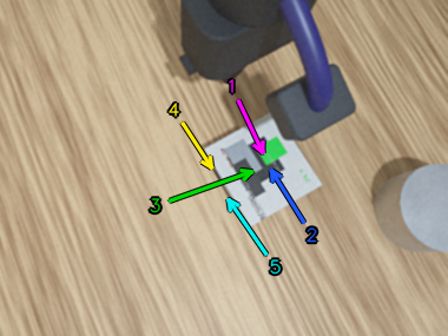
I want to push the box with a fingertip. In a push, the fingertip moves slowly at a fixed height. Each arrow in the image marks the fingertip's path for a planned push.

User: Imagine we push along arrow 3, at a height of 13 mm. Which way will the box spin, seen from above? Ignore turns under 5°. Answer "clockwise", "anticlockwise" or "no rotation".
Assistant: no rotation
